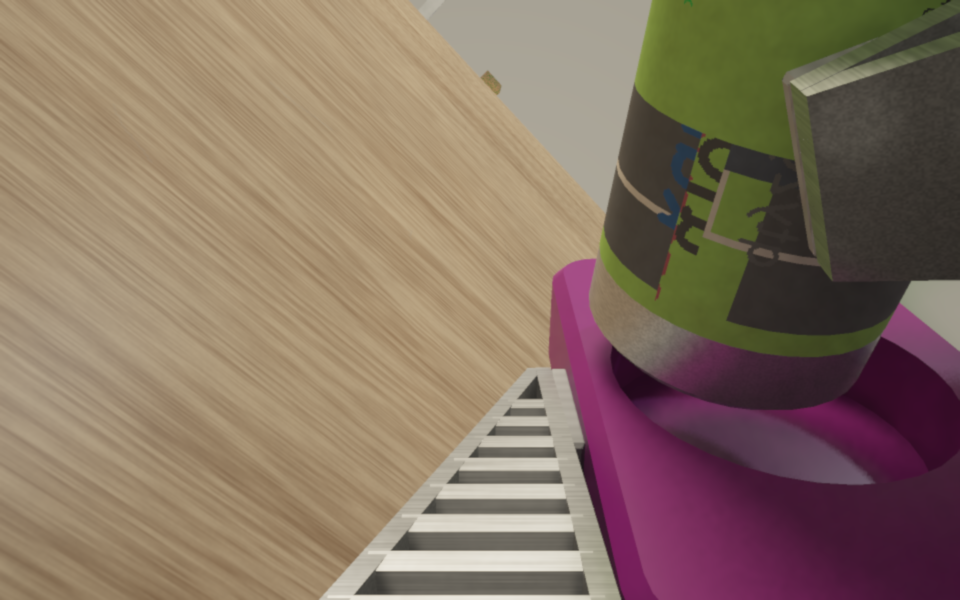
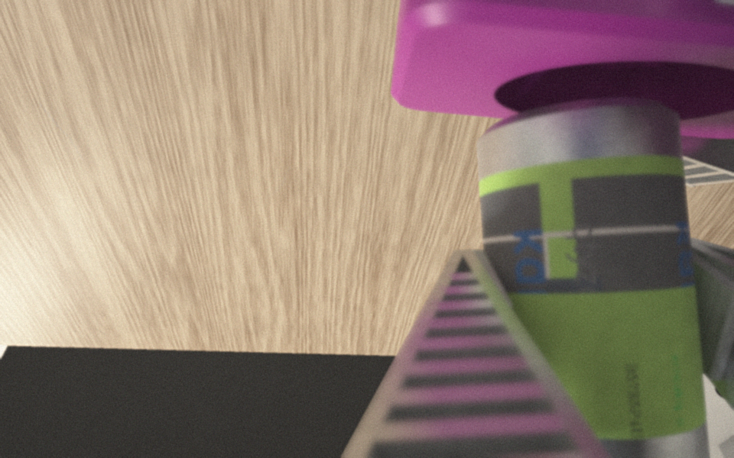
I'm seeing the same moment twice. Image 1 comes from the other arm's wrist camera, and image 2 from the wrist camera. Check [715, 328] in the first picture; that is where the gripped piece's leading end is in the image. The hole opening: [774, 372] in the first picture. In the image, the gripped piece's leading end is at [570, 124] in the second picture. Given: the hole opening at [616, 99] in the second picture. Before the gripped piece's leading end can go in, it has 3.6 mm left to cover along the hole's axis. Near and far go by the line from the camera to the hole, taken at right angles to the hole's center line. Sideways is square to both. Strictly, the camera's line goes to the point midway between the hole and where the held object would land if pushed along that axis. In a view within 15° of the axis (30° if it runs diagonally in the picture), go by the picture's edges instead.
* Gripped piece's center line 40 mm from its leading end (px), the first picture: [831, 8]
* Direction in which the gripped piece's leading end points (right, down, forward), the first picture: [-0.08, 0.81, 0.58]
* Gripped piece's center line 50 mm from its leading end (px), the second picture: [591, 394]
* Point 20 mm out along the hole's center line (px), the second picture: [604, 213]
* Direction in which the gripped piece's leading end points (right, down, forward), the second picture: [-0.05, -1.00, 0.06]
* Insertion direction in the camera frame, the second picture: [0.09, -1.00, -0.02]
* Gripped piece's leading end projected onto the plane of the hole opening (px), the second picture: [572, 104]
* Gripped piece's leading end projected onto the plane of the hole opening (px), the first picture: [711, 351]
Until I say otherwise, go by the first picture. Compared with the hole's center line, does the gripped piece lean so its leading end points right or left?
Left
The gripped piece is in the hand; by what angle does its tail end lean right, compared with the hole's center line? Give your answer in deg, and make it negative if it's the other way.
7.9
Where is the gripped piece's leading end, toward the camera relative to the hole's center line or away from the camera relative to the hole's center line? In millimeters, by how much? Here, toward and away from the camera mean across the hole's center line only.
Away, 1.8 mm
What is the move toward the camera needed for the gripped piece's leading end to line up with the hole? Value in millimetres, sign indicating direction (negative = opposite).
1.8
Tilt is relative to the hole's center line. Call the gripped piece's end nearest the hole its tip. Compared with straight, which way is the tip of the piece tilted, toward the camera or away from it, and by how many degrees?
Away from the camera, 5.6°
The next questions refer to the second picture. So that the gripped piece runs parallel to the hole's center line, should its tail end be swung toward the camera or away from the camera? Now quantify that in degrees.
Away, 1.3°
